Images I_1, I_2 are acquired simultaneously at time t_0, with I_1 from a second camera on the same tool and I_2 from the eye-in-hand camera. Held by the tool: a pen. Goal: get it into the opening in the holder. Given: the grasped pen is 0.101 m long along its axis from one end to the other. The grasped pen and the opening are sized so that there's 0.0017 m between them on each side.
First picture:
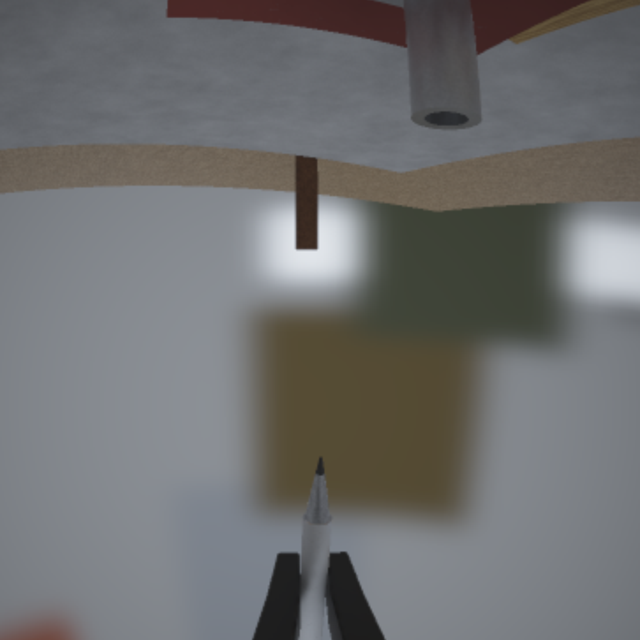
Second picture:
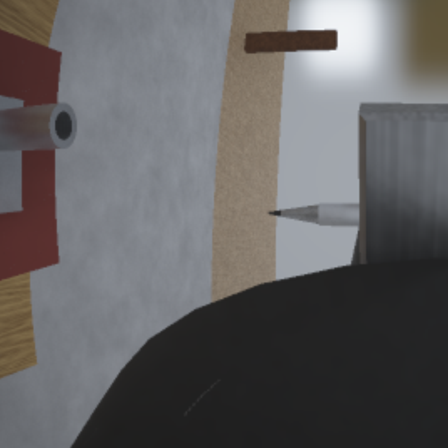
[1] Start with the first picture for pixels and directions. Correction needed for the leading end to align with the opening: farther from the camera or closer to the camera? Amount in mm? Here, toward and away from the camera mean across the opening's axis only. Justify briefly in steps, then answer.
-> The first picture: leading end at (320, 457), opening at (446, 119)
The second picture: leading end at (268, 213), opening at (63, 125)
Let g be the gap along the axis, d the offset away from the first picture's camera, and s the offset to the right in the first picture
s ≈ -28.0 mm
In the first picture it looks 70.6 mm out along the axis: 0.94 g + 0.33 d + 0.04 s = 70.6
In the second picture it looks 30.4 mm across the axis (down is positive): -0.35 d - 0.93 s = 30.4
Solving: g = 80.7 mm, d = -12.5 mm
Final answer: farther, 12.5 mm
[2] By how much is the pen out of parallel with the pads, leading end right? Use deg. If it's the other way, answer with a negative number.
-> 2
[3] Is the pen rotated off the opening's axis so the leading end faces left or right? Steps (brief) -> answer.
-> Leading end at (320, 457)
50 mm back along its center line: (311, 616)
If it were straight, that would be at (316, 621)
The difference has a component of 6.4 px left
At about 3.53 px/mm, that's 6.4 / 3.53 = 1.8 mm
Its tail end leans asin(1.8 / 50) = 2° that way, so its leading end points right
Final answer: right
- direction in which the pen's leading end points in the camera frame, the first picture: [0.03, -0.95, -0.30]
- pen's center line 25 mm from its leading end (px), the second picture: (347, 214)
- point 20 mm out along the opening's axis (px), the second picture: (105, 123)
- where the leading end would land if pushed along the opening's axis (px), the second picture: (67, 207)
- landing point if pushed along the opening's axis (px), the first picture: (321, 100)
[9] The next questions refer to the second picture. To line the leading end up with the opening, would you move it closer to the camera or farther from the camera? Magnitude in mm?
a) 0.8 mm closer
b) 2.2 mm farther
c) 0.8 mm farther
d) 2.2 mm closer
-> d
